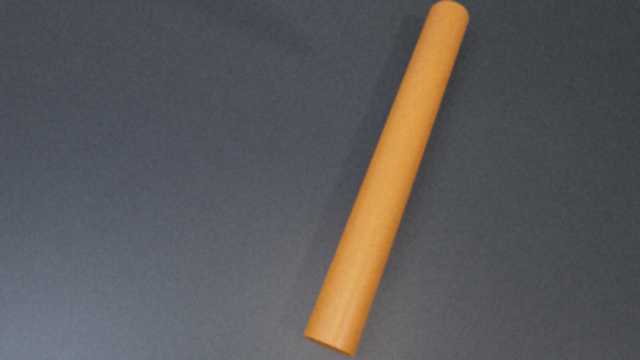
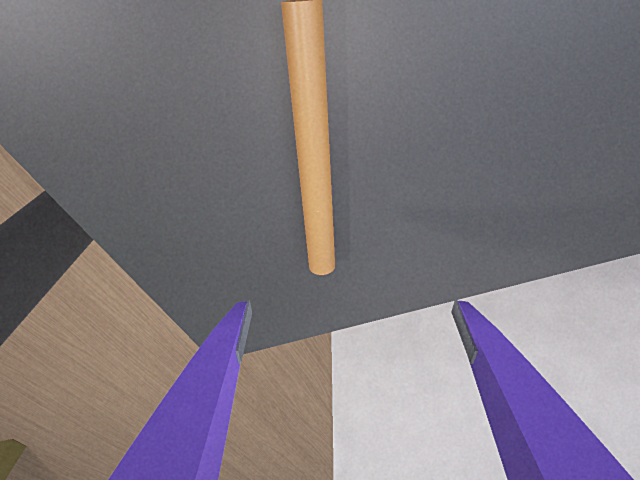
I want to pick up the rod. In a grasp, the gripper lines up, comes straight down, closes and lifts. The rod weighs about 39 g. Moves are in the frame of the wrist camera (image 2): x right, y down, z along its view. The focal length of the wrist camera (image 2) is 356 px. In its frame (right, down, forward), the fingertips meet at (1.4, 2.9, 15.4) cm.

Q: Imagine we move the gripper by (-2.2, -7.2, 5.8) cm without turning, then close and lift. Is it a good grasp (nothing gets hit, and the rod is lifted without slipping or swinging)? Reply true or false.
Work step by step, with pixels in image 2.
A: Open fingertips: (233, 168) and (379, 166)
Their height above the table: 0.8 cm
Way in: clear.
The fingers overlap it by 1.1 cm from their tips.
Width at the pads: 1.8 cm
Once gripped, the pads press on it head-on.
Weight: about 39 g
Center of mass: (314, 163), 0.4 cm horizontally from the middle of where it's gripped
The pads can hold that.
Answer: true
